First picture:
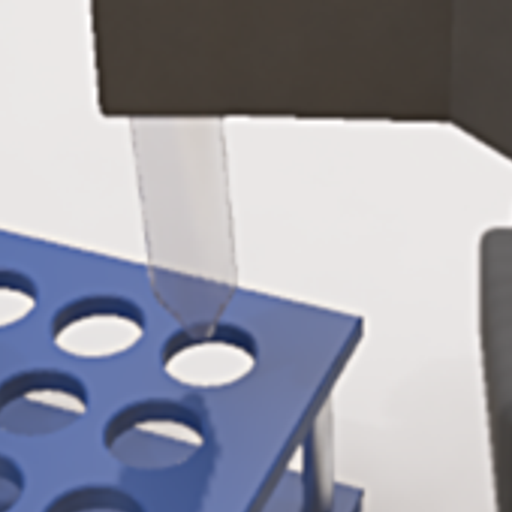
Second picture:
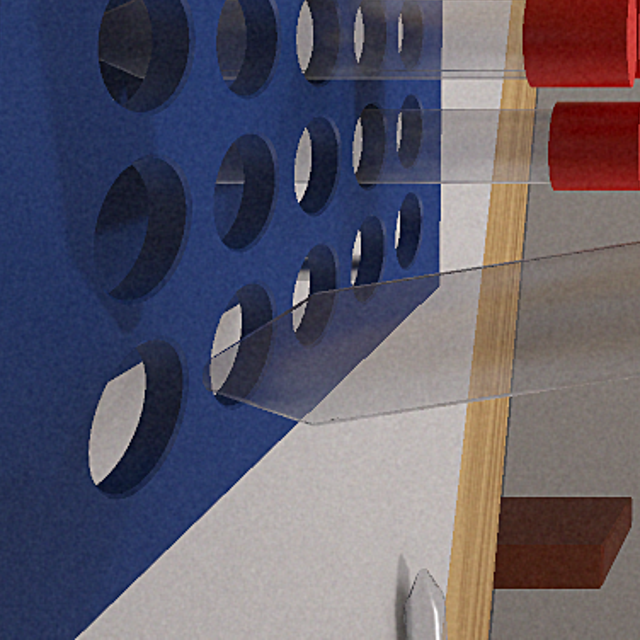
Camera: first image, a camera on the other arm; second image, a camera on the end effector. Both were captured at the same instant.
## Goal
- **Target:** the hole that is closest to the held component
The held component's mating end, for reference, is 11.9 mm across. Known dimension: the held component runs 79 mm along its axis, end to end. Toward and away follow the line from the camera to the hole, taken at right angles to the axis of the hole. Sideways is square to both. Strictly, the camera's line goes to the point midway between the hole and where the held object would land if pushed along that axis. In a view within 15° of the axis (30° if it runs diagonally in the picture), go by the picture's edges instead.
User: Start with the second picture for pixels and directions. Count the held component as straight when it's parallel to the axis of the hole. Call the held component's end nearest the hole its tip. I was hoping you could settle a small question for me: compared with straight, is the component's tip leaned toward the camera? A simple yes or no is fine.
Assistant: No

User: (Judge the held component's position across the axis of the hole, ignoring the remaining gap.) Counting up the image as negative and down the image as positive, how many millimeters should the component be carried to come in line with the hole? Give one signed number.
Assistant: +3.5 mm

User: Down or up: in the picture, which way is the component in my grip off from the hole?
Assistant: up

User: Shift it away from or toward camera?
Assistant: Away

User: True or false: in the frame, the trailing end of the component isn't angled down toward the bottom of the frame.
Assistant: True

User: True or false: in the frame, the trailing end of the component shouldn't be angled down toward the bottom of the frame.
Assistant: False
